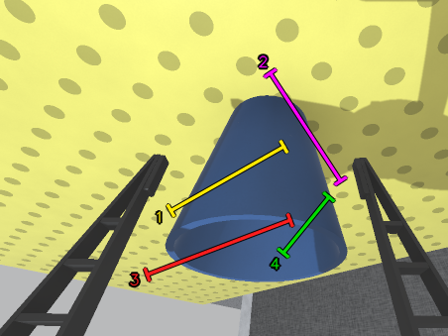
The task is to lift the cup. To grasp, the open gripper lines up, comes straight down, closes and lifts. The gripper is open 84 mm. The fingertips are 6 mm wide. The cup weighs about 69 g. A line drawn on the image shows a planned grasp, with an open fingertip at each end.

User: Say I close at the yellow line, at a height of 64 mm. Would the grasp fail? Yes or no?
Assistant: Yes
